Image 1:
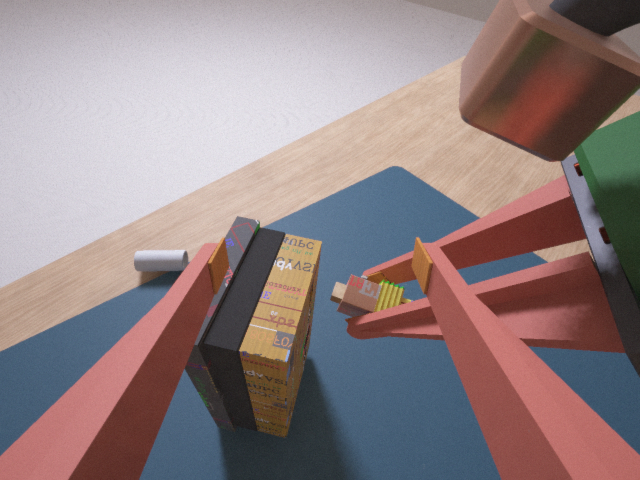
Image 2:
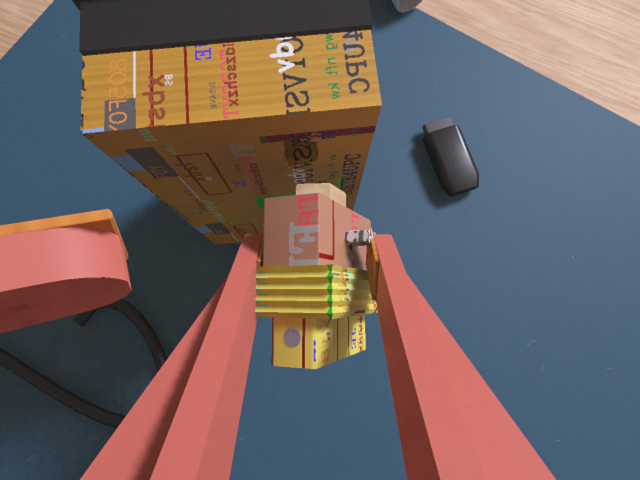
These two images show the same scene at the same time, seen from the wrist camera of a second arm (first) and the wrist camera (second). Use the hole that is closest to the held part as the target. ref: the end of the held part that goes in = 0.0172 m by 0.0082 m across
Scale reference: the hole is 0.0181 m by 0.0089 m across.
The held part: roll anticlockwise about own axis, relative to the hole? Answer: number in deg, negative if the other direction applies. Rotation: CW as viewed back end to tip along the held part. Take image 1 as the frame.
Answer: 24

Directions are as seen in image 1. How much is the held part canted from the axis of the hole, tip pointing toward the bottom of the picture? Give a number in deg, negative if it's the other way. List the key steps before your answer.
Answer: Tip at (333, 290)
20 mm back along its center line: (368, 303)
If it were straight, that would be at (369, 298)
The difference has a component of 4.9 px toward the bottom of the picture
At about 1.87 px/mm, that's 4.9 / 1.87 = 2.6 mm
Its back end leans asin(2.6 / 20) = 7° that way, so its tip points toward the top of the picture
Answer: -7

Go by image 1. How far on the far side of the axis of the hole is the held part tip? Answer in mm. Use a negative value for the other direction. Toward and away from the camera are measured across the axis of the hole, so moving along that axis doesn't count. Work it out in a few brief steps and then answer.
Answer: Image 1: tip at (333, 290), hole at (311, 294)
Image 2: tip at (324, 189), hole at (301, 153)
Let g be the gap along the axis, d the offset away from image 1's camera, and s the offset downward in image 1
s ≈ -4.4 mm
In image 1 it looks 11.2 mm out along the axis: 1.0 g + 0.08 d = 11.2
In image 2 it looks 5.1 mm across the axis (right is positive): 0.57 d - 0.82 s = 5.1
Solving: g = 11.0 mm, d = 2.6 mm
Answer: 2.6
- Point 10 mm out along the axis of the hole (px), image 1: (329, 298)
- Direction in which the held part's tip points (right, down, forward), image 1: [-0.94, -0.33, 0.09]
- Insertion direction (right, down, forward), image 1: [-0.97, -0.21, 0.08]
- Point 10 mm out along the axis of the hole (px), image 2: (304, 188)
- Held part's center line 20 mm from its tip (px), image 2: (324, 263)
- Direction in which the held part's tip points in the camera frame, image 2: [0.00, -0.99, 0.13]
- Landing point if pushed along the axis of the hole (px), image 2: (319, 151)
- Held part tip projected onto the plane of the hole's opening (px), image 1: (313, 286)
